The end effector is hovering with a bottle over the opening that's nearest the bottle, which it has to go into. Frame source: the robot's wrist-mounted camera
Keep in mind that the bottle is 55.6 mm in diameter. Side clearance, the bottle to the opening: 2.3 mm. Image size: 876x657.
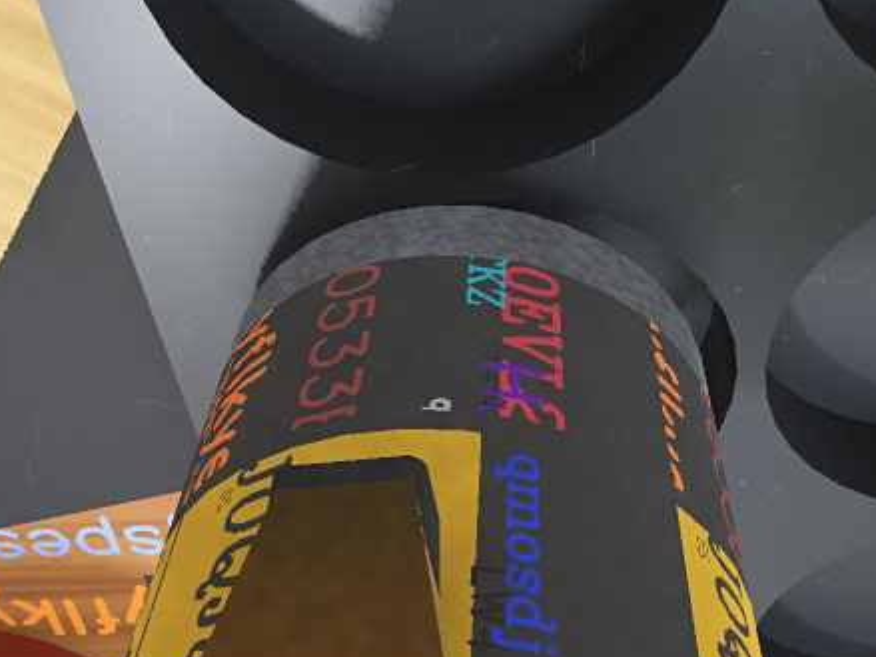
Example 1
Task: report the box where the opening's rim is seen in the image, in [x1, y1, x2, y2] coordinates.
[260, 200, 735, 534]
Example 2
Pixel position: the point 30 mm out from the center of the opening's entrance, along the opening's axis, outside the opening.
(503, 606)
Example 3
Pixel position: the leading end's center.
(464, 385)
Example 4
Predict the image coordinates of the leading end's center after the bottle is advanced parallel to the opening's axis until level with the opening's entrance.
(464, 351)
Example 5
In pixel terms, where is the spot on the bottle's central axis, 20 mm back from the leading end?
(455, 524)
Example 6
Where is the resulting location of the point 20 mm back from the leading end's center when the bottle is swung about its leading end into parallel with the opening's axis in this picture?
(465, 529)
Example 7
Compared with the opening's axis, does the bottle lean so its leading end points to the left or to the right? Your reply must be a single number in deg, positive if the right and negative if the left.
3
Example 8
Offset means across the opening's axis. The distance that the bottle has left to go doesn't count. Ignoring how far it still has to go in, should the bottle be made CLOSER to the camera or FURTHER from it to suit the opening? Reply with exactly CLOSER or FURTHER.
FURTHER
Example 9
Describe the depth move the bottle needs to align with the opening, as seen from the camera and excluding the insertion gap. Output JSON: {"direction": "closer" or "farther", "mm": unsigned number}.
{"direction": "farther", "mm": 7}
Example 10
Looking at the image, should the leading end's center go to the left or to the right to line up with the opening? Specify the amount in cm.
0.4 cm right
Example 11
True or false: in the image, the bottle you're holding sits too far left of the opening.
True
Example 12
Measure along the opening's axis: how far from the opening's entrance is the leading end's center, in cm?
0.5 cm
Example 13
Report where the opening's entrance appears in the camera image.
(495, 388)
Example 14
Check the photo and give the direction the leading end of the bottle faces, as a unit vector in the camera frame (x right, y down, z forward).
[0.08, -0.52, 0.85]
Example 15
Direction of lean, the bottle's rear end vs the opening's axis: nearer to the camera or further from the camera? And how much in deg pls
2° nearer
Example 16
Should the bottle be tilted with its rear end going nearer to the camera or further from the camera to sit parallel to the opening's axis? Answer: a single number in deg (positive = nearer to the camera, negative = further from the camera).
-2
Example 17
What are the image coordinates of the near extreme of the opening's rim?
(494, 200)
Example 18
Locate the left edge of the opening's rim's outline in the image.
(261, 389)
